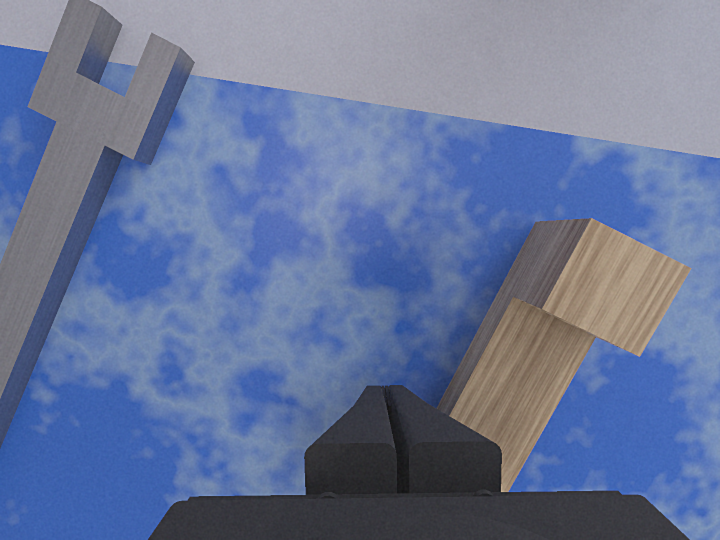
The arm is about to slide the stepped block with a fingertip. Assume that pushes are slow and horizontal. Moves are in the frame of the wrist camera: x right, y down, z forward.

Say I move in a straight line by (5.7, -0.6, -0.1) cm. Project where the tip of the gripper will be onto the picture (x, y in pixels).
(519, 390)

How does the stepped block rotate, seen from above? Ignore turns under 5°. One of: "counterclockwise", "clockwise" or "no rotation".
counterclockwise

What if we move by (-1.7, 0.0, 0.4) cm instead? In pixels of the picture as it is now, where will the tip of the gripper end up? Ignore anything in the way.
(345, 400)
